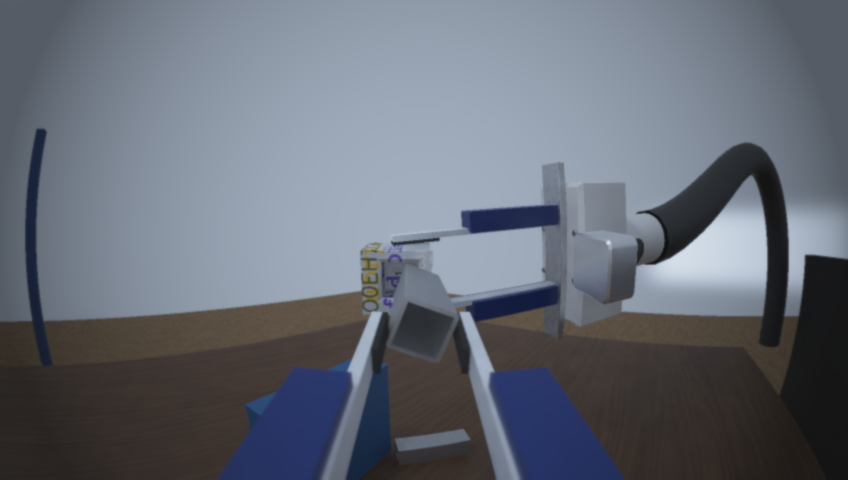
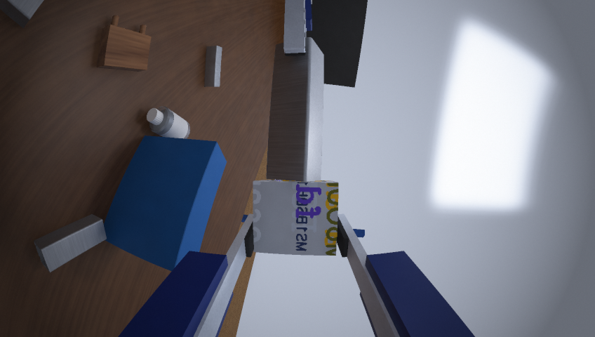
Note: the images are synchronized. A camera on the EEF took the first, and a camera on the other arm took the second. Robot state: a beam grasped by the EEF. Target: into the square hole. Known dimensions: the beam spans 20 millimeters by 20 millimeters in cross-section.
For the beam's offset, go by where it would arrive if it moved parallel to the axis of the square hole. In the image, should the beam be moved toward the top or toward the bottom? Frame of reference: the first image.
Top
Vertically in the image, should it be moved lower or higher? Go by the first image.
Higher
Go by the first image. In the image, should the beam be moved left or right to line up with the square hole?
Left
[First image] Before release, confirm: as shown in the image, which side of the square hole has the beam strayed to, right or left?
Right
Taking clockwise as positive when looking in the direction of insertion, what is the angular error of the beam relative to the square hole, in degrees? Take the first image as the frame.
21.2°
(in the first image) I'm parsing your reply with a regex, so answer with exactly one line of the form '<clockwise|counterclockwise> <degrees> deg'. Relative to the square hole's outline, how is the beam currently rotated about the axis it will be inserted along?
clockwise 21.2 deg
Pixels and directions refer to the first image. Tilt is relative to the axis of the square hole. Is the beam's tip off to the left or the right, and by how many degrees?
The left, 1.6°
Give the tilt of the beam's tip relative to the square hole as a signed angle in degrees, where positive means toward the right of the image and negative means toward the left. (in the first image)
-1.6°
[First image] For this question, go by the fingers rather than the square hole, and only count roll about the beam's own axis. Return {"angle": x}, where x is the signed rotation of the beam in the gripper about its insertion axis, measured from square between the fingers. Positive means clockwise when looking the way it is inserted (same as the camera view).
{"angle": 21.1}
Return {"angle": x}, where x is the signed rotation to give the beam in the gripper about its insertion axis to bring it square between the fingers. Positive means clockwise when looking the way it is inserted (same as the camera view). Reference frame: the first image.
{"angle": -21.1}
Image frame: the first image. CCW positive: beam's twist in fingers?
-21.1°
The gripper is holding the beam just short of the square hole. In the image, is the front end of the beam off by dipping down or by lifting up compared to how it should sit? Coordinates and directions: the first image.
down
